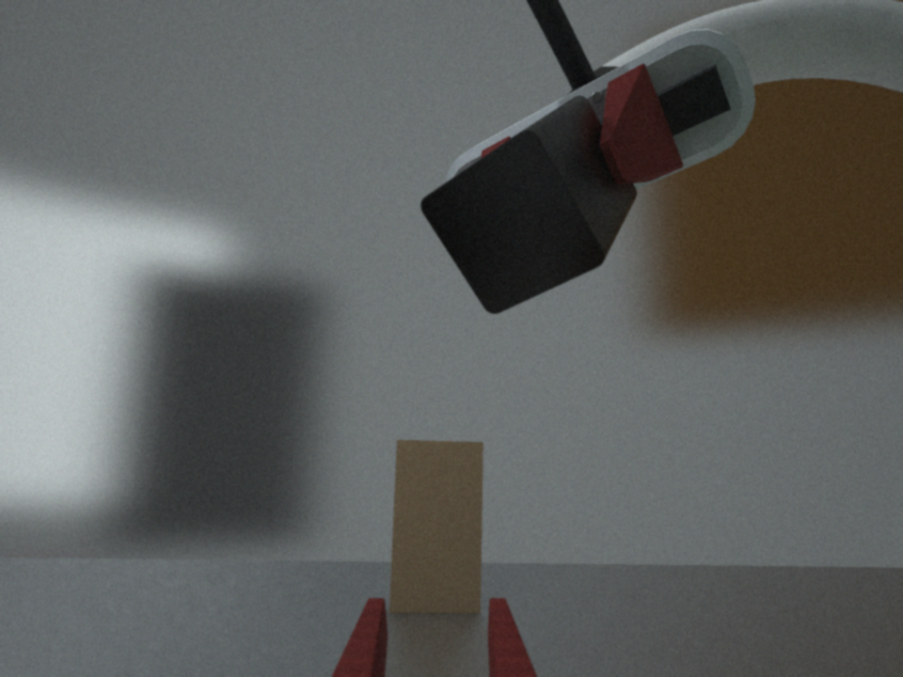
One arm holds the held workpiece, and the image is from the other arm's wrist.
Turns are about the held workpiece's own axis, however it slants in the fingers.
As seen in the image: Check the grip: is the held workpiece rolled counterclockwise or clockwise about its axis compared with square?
Counterclockwise

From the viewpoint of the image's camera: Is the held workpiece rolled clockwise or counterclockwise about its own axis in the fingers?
Counterclockwise
